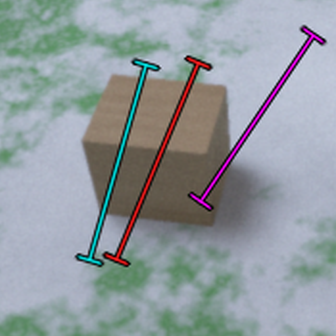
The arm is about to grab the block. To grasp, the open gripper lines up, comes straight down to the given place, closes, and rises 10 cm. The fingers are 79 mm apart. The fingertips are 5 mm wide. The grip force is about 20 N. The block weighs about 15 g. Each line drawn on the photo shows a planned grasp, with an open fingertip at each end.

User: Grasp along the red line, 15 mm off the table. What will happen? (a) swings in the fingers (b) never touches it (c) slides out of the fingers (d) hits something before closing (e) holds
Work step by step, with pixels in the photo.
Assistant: Open fingertips: (116, 259) and (198, 62)
Way in: clear.
The fingers overlap it by 13 mm from their tips.
Width at the pads: 27 mm
Once gripped, the pads press on it head-on.
Weight: about 15 g
Center of mass: (162, 150), 1 mm horizontally from the middle of where it's gripped
The pads can hold that.
Answer: e
